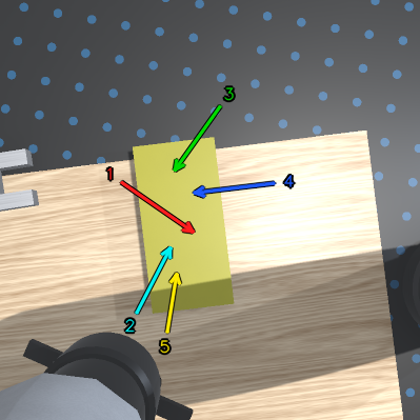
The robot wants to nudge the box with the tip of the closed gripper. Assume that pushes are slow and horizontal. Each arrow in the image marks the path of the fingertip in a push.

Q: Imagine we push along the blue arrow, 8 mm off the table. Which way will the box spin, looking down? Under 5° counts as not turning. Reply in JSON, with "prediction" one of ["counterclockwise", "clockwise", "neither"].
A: {"prediction": "counterclockwise"}
